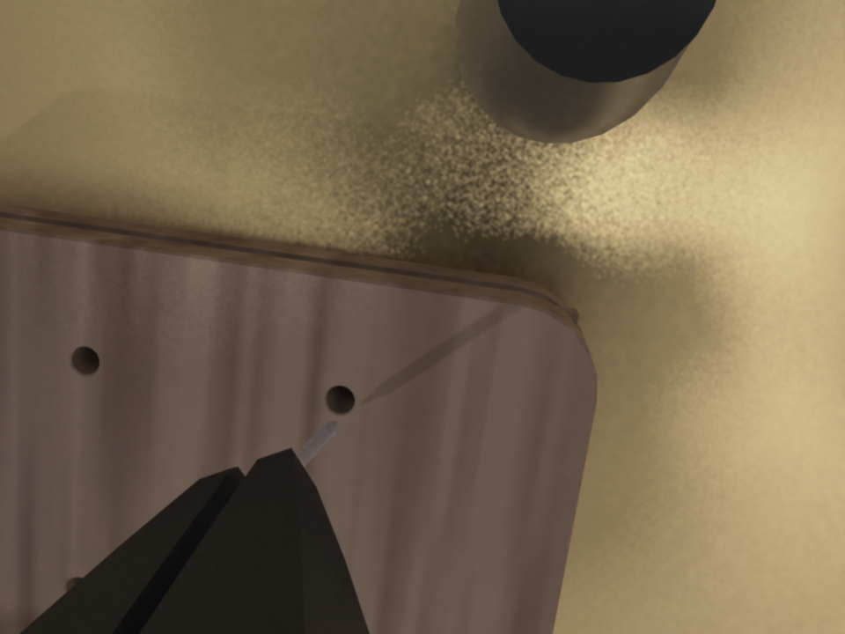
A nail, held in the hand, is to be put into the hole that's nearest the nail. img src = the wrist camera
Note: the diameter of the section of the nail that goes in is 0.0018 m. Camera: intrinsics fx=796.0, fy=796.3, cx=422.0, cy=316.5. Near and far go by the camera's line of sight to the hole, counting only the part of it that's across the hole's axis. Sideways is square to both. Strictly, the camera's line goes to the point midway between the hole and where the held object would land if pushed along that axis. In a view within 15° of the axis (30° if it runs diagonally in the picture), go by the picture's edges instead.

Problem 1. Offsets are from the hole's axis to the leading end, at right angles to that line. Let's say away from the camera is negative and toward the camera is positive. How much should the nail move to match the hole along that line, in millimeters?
+2 mm
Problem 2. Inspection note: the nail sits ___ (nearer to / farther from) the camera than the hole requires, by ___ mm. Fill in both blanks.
Farther from, 2 mm
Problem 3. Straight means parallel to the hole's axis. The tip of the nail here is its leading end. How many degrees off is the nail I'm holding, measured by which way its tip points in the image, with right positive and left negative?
6°
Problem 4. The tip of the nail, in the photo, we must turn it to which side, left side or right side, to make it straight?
left
